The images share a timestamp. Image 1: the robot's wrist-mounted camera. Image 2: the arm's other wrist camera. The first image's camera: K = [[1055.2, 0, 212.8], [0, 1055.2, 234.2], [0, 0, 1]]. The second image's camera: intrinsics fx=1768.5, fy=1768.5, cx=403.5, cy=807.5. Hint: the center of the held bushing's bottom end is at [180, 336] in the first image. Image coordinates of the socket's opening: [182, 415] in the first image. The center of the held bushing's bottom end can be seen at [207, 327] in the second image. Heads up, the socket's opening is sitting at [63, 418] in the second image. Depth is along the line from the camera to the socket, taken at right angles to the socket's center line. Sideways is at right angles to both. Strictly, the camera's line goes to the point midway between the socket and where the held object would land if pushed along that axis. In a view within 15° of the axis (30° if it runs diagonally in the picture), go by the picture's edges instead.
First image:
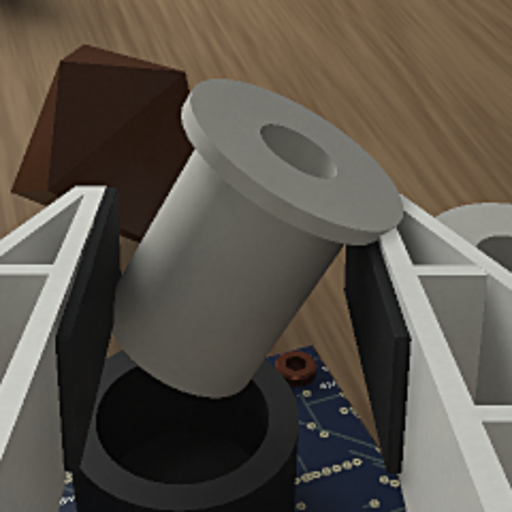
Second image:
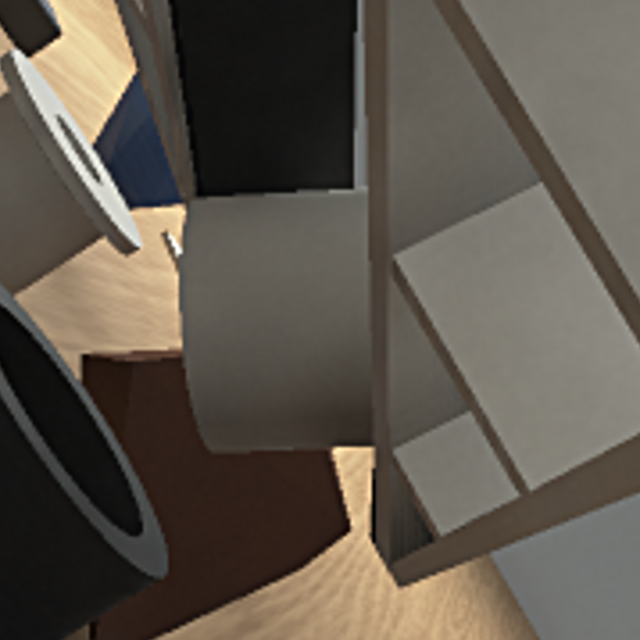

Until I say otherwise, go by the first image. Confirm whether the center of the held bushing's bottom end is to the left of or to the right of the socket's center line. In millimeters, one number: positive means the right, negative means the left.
0

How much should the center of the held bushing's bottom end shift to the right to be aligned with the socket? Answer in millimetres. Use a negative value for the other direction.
0

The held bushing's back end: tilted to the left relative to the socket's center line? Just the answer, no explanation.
No

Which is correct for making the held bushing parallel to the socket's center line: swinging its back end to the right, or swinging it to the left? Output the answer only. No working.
Left

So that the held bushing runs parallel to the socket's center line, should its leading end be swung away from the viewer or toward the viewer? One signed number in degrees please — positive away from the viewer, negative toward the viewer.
4

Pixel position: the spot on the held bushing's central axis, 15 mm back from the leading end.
[239, 243]

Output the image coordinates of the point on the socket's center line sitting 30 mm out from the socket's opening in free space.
[175, 230]

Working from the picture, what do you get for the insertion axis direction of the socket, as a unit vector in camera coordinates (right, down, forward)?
[0.01, 0.79, 0.61]

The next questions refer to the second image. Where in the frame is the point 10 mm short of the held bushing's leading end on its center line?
[330, 321]

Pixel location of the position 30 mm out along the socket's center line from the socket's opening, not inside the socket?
[376, 217]

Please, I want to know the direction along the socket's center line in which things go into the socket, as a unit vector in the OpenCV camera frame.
[-0.85, 0.50, 0.15]

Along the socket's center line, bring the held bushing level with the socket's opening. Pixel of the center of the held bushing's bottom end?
[64, 419]

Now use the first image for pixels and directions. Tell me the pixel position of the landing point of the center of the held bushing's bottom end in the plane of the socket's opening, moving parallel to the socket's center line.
[183, 416]

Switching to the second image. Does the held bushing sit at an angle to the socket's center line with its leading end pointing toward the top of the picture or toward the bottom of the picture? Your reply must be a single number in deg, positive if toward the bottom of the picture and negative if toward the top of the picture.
-28

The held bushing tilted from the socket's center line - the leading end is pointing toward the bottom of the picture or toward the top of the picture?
Up

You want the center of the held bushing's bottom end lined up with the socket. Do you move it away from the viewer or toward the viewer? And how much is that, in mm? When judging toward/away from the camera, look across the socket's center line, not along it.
0 mm
